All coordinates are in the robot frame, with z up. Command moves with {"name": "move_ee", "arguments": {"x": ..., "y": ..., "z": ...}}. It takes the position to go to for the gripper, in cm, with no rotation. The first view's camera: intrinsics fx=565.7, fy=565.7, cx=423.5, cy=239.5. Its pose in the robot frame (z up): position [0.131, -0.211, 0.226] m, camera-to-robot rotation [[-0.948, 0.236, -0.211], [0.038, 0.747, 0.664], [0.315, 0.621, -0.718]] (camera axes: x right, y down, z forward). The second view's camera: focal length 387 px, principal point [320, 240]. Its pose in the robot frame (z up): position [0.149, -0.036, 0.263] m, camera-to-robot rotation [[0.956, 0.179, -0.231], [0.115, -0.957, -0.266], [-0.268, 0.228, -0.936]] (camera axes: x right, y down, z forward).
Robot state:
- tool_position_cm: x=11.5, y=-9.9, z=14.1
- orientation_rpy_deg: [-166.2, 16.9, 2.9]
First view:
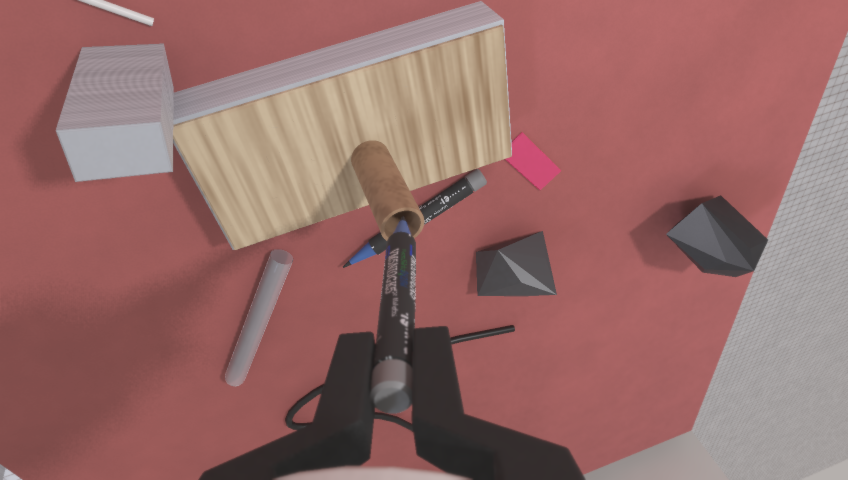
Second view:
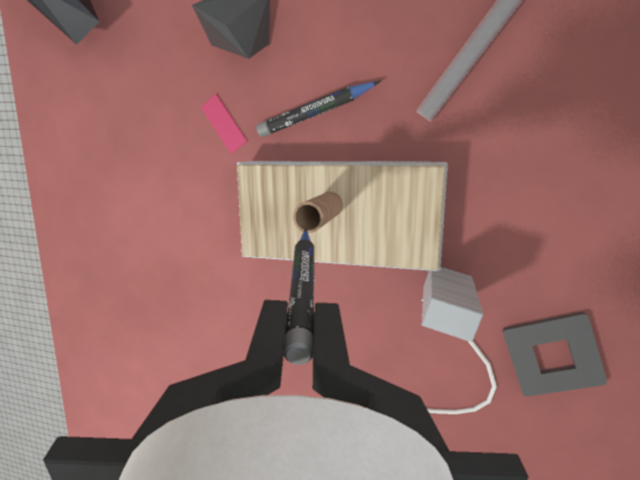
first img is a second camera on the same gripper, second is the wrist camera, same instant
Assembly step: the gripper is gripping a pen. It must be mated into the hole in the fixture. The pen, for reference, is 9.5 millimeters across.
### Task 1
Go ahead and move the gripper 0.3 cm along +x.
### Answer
{"name": "move_ee", "arguments": {"x": 11.8, "y": -9.9, "z": 14.1}}

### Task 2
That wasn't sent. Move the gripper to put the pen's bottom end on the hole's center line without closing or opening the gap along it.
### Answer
{"name": "move_ee", "arguments": {"x": 11.5, "y": -9.3, "z": 14.1}}
